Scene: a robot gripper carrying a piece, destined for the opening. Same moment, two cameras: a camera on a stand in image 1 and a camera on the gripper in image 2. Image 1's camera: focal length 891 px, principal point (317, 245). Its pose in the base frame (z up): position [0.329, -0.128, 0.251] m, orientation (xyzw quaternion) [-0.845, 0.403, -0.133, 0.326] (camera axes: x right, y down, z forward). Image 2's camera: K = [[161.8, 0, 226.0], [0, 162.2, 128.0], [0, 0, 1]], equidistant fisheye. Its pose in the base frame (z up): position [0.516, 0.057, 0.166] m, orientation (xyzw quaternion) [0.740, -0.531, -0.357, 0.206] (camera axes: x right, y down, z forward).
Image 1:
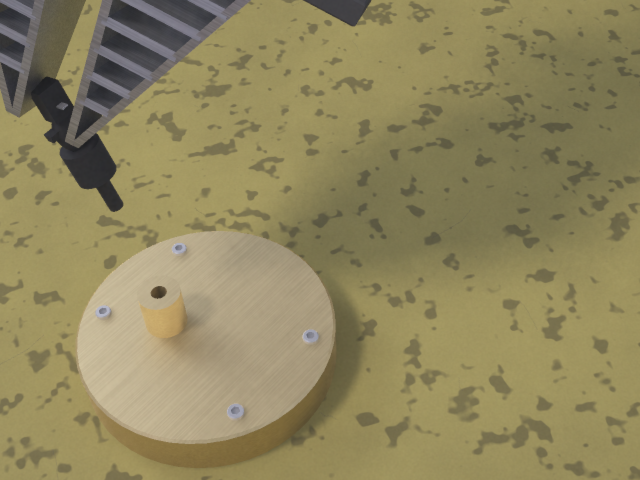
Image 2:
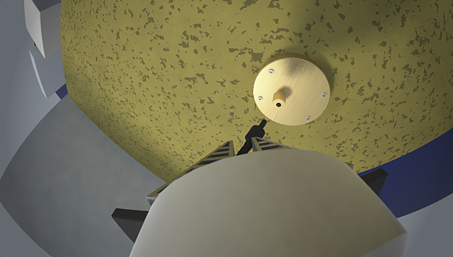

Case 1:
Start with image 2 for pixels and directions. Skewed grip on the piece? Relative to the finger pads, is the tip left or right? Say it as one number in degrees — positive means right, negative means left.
+37
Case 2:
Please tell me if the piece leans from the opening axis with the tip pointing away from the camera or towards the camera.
towards
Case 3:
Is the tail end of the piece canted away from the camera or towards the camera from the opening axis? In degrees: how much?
away, 2°
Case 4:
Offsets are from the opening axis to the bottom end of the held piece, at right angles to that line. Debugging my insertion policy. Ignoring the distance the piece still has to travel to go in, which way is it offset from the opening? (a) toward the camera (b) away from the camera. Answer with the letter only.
a
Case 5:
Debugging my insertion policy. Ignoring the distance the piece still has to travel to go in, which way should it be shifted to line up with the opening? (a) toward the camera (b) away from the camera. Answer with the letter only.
b
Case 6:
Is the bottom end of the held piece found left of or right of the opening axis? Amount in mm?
left, 10.3 mm
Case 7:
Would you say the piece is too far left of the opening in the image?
Yes
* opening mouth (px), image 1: (158, 292)
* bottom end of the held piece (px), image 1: (116, 206)
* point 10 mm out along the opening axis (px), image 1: (153, 272)
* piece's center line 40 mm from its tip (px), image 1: (50, 97)
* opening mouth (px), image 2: (278, 104)
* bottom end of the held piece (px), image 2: (264, 121)
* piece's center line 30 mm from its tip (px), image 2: (247, 146)
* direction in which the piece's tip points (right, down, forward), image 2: [0.55, -0.63, 0.54]
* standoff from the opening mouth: 31.5 mm
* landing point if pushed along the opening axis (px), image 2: (268, 100)
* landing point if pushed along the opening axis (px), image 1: (137, 274)
